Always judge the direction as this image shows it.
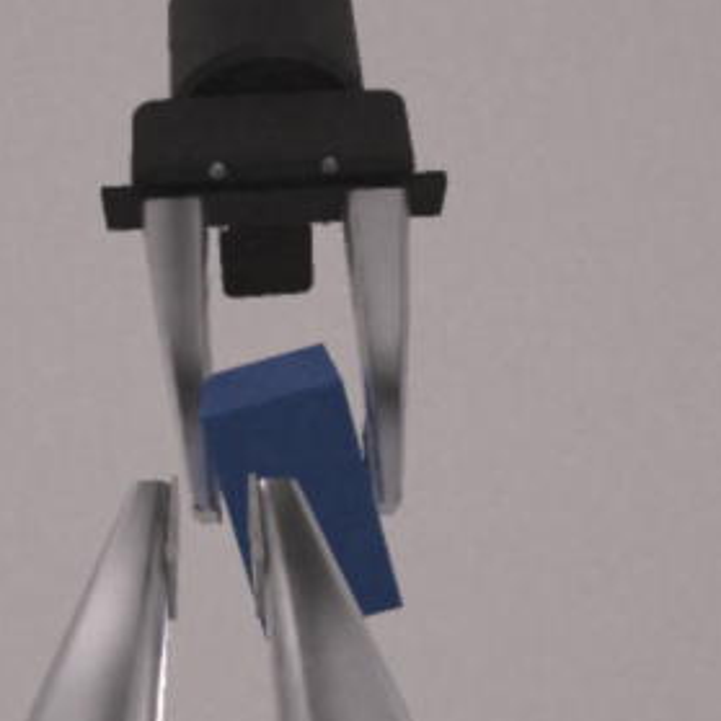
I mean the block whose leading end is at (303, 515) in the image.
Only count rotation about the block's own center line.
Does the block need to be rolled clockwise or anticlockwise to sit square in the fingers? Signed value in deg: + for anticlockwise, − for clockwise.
-13

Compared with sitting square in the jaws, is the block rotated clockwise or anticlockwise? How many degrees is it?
13° anticlockwise
